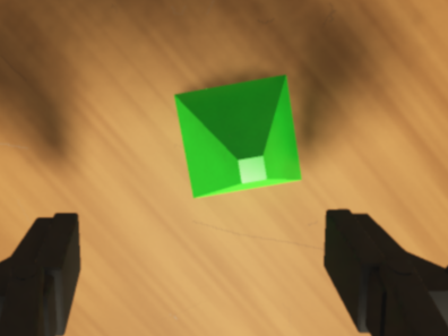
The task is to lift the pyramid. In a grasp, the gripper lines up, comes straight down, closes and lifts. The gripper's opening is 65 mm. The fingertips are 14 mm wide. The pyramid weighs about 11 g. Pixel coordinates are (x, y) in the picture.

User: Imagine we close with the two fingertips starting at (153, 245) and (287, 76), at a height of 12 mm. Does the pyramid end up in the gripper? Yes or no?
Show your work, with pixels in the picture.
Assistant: Way in: clear.
The fingers overlap it by 11 mm from their tips.
They meet a corner or a slope.
That's too steep for friction to hold.
Answer: No
